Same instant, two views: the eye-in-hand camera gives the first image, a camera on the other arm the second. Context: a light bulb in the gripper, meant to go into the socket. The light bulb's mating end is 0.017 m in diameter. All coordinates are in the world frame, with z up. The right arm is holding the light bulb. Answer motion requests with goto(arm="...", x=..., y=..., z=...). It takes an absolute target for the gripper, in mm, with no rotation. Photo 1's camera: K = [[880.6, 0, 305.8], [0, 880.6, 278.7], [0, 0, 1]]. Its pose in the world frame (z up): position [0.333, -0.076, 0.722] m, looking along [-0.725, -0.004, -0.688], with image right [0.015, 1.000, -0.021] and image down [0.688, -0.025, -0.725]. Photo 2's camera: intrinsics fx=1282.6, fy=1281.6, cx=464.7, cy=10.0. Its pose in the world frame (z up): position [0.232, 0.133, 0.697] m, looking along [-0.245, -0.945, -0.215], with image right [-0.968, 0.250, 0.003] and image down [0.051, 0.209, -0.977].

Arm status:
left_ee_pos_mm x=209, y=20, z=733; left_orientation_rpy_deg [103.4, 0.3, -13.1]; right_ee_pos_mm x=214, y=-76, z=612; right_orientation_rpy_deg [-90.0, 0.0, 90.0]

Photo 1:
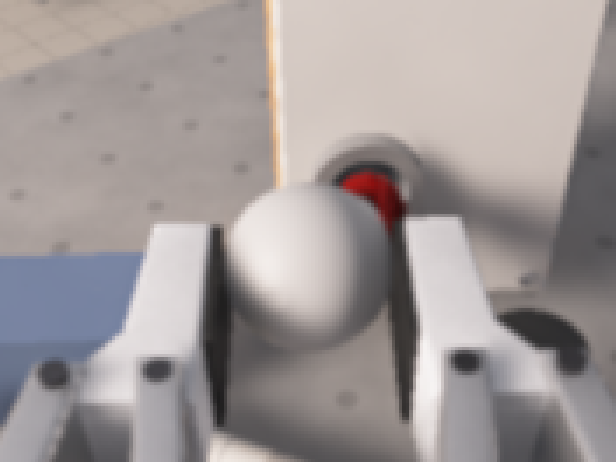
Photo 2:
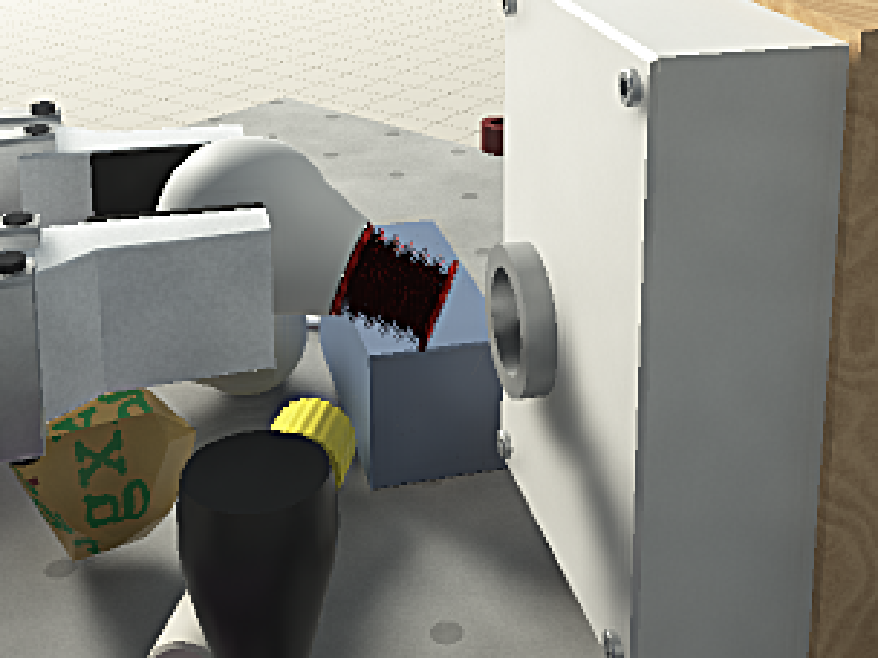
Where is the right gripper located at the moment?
x=214, y=-76, z=612
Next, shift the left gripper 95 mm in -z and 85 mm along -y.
goto(arm="left", x=209, y=-65, z=638)
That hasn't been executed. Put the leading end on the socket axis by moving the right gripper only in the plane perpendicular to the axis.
goto(arm="right", x=214, y=-76, z=608)
